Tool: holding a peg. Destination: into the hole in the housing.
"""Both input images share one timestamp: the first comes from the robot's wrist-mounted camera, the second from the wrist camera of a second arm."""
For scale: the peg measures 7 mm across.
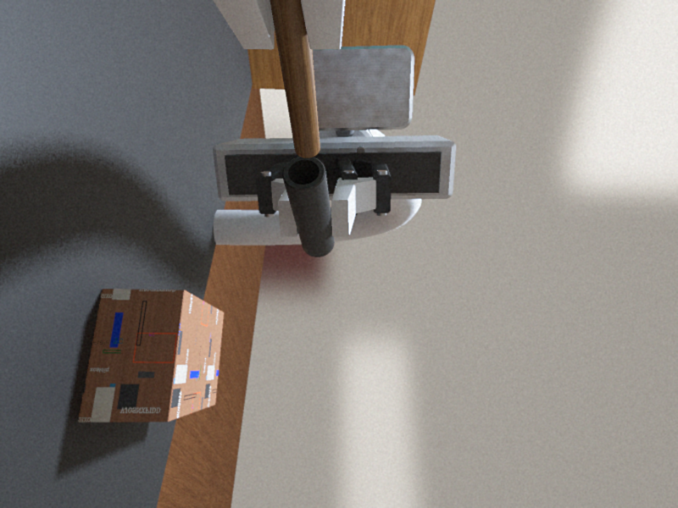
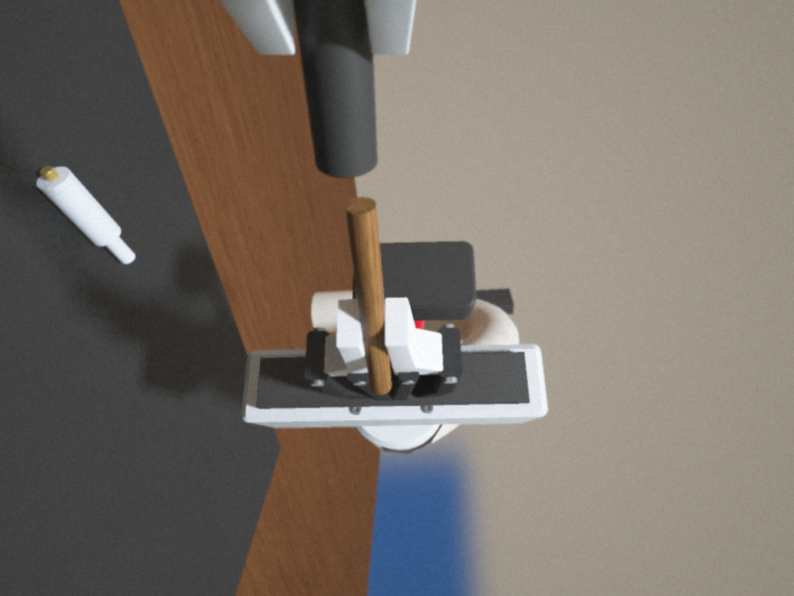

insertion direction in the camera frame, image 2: [0.00, -0.73, -0.68]
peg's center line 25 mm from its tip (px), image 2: [369, 288]
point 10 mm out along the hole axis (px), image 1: [299, 148]
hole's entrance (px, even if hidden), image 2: [346, 163]
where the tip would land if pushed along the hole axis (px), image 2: [357, 164]
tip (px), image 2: [360, 205]
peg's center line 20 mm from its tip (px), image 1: [299, 87]
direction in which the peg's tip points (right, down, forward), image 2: [-0.04, -0.74, -0.68]
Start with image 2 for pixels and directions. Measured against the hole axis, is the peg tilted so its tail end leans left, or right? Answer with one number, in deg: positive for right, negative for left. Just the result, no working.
2.0
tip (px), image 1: [307, 148]
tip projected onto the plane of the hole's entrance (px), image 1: [311, 171]
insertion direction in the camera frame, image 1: [0.04, 0.47, 0.88]
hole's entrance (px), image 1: [303, 172]
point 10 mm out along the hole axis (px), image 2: [350, 204]
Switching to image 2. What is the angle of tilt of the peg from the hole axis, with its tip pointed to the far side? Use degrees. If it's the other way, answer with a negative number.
0.6
